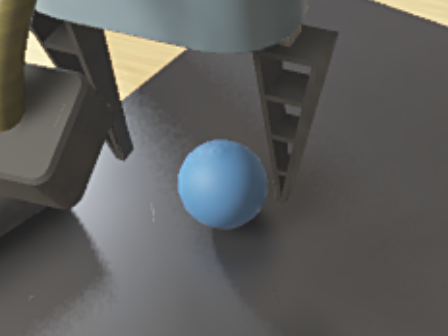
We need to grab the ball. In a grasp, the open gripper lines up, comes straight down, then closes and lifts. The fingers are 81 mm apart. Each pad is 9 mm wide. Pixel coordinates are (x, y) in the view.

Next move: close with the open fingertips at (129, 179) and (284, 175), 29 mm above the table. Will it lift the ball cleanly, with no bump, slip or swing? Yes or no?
Yes
